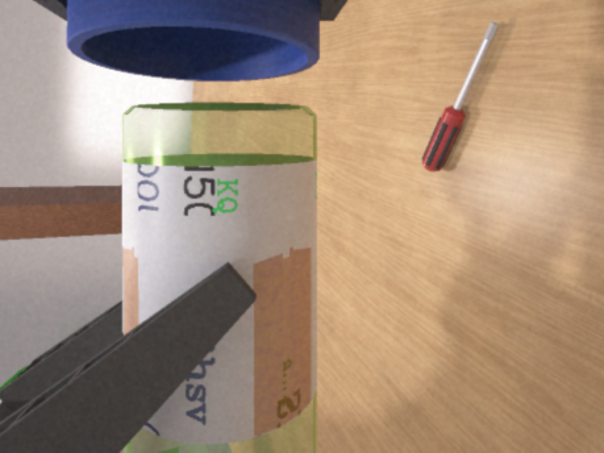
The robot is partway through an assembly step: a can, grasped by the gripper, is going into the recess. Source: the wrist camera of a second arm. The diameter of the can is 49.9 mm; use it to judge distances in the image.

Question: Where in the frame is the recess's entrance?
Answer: (199, 59)
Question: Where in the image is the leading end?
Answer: (222, 107)
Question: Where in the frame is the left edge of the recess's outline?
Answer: (85, 55)
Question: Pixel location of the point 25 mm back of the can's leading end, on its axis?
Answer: (222, 201)
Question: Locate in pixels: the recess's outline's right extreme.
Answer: (305, 64)
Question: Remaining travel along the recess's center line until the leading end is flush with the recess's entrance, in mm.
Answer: 10 mm
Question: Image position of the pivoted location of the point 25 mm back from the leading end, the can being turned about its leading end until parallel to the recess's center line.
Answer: (221, 202)
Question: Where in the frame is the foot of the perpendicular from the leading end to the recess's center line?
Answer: (199, 101)
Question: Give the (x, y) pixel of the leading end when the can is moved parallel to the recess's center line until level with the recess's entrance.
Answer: (223, 69)
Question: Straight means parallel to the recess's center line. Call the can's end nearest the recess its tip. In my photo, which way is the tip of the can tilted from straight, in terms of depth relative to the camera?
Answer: Toward the camera
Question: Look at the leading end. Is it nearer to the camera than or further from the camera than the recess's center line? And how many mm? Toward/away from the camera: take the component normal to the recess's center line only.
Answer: 10 mm further
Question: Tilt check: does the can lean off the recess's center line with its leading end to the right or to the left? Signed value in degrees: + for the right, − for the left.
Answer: -1
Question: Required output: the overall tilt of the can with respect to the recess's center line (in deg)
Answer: 5
